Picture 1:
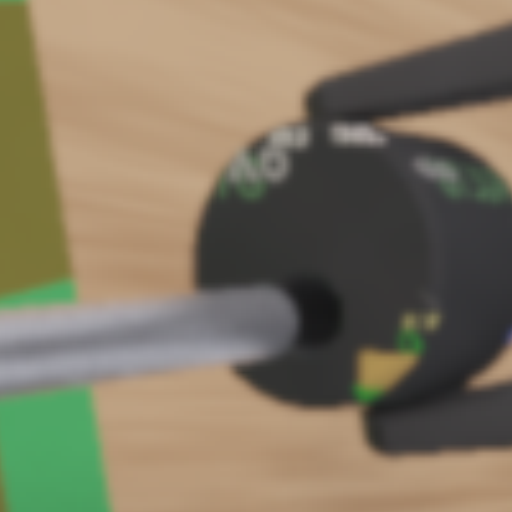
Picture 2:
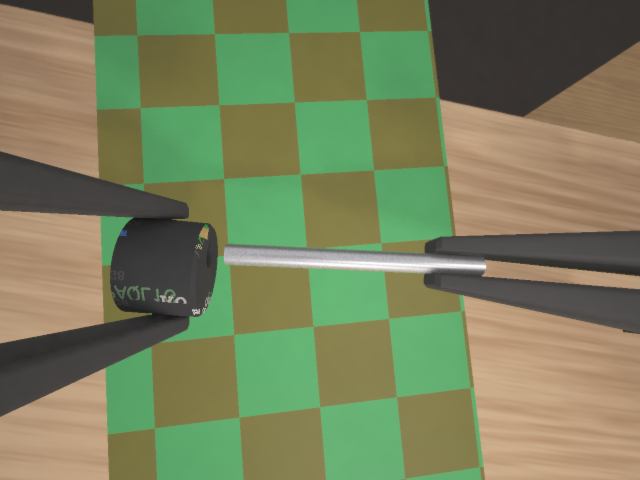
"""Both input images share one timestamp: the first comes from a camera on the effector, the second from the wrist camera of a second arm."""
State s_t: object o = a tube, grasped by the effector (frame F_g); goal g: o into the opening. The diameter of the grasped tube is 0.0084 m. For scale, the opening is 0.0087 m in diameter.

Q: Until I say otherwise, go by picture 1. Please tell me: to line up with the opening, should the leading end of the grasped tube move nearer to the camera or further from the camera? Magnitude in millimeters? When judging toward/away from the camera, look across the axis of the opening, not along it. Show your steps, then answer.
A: Picture 1: tip at x=265, y=322, opening at x=306, y=315
Picture 2: tip at x=225, y=254, opening at x=210, y=254
Let g be the gap along the axis, d the offset away from picture 1's camera, and s the offset downward in picture 1
s ≈ 0.7 mm
In picture 1 it looks 4.7 mm out along the axis: 0.52 g + 0.85 d = 4.7
In picture 2 it looks 5.8 mm out along the axis: 0.98 g + 0.22 d + 0.01 s = 5.8
Solving: g = 5.4 mm, d = 2.2 mm
Final answer: Nearer, 2.2 mm

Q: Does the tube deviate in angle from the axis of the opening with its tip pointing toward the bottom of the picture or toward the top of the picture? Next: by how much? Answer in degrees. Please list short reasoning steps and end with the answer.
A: Tip at x=265, y=322
30 mm back along its center line: x=104, y=341
If it were straight, that would be at x=104, y=329
The difference has a component of 12.7 px toward the bottom of the picture
At about 9.84 px/mm, that's 12.7 / 9.84 = 1.3 mm
Its back end leans asin(1.3 / 30) = 2° that way, so its tip points toward the top of the picture
Final answer: Up, 2°
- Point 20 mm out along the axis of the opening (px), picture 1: x=209, y=318
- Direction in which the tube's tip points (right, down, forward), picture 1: [0.46, -0.05, 0.89]
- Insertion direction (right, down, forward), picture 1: [0.46, -0.01, 0.89]
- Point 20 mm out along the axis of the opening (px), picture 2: x=262, y=258
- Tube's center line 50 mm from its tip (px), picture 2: x=352, y=259
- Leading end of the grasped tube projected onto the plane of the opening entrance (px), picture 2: x=211, y=252
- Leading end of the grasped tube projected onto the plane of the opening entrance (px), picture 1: x=290, y=321

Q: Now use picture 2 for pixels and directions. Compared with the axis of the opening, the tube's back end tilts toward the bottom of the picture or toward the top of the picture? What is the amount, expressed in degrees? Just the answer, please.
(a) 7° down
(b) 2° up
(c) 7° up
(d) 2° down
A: b

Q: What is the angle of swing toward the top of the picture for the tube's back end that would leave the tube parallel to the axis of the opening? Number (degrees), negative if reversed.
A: -2

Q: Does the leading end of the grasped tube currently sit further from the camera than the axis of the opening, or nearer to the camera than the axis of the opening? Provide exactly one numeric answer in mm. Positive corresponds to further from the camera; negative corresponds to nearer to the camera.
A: 2.2
